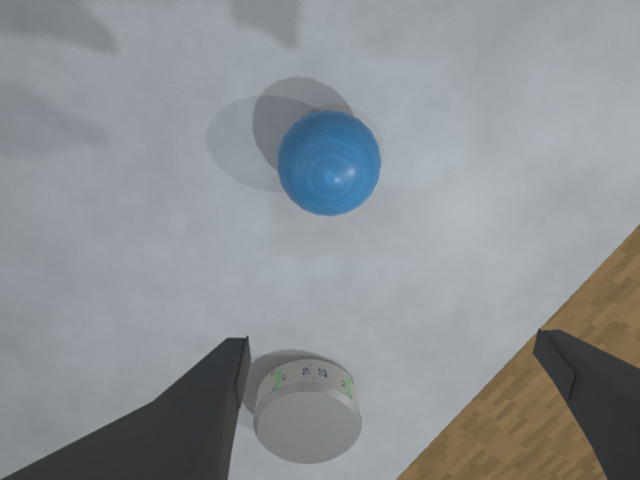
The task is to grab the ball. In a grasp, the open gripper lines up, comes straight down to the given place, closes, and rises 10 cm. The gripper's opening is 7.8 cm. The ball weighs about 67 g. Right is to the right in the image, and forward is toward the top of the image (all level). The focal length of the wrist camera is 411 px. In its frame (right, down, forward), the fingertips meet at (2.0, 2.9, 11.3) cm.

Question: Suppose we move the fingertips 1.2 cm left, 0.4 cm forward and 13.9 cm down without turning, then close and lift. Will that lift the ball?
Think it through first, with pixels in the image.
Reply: Open fingertips: (265, 185) and (400, 182)
Their height above the table: 3.5 cm
Way in: clear.
The fingers overlap it by 2.4 cm from their tips.
Width at the pads: 5.6 cm
Once gripped, the pads press on it about 15° from head-on.
Weight: about 67 g
Center of mass: (328, 164), 1.1 cm horizontally from the middle of where it's gripped
The pads can hold that.
Answer: Yes.

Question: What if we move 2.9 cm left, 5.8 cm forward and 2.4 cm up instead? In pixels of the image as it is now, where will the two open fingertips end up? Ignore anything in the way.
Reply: (22, 157) and (504, 144)

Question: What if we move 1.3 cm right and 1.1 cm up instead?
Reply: (297, 376) and (610, 369)

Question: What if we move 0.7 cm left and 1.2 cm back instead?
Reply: (228, 379) and (500, 373)

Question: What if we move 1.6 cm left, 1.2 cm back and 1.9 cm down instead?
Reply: (212, 339) and (451, 333)

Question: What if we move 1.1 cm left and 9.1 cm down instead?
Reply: (255, 223) and (419, 219)

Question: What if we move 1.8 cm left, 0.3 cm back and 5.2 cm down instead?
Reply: (225, 267) and (424, 262)

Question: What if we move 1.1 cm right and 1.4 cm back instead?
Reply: (289, 386) and (561, 380)
